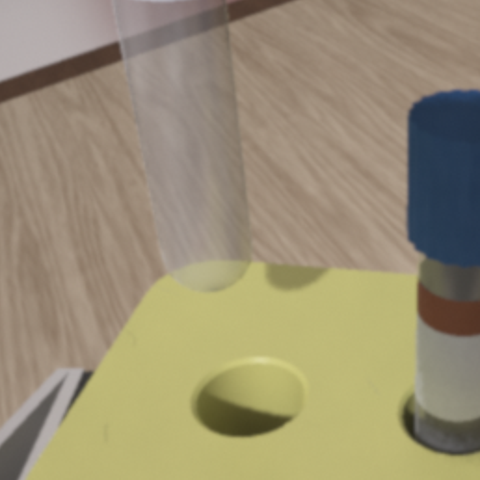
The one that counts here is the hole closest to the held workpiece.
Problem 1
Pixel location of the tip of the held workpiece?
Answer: (212,283)
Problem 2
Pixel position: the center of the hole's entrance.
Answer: (250,395)
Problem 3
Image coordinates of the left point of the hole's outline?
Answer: (195,405)
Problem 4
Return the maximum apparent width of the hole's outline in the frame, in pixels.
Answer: 110
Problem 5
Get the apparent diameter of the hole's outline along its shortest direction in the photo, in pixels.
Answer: 72
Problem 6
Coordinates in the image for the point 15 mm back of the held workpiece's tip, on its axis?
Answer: (193,154)
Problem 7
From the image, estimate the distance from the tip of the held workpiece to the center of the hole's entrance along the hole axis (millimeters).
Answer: 12.6
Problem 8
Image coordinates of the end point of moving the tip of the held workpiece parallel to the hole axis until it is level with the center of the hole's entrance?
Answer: (227,373)
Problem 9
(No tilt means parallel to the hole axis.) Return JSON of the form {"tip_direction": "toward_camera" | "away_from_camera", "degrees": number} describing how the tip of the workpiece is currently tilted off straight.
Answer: {"tip_direction": "away_from_camera", "degrees": 2}
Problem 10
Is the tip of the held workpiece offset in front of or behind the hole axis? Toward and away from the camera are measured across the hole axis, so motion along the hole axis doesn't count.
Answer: Behind
